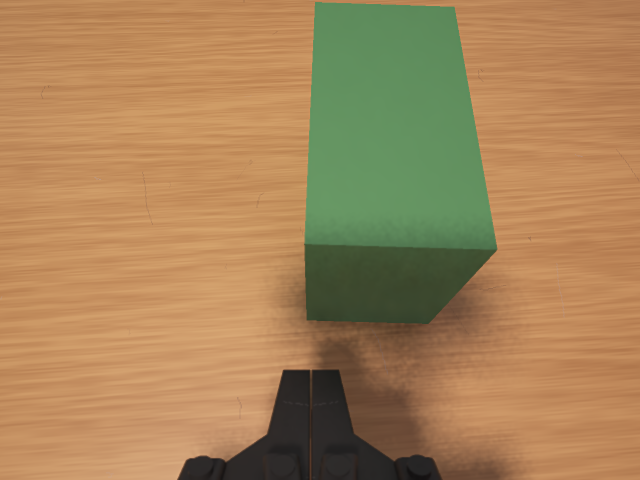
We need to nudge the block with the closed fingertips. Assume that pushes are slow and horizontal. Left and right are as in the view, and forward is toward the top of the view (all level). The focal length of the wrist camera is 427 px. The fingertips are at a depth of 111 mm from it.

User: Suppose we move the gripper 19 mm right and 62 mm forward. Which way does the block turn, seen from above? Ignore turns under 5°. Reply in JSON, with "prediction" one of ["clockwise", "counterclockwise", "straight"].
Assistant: {"prediction": "straight"}

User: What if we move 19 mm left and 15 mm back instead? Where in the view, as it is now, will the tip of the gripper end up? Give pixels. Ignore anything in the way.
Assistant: [231, 447]

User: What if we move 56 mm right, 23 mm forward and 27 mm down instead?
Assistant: [474, 325]
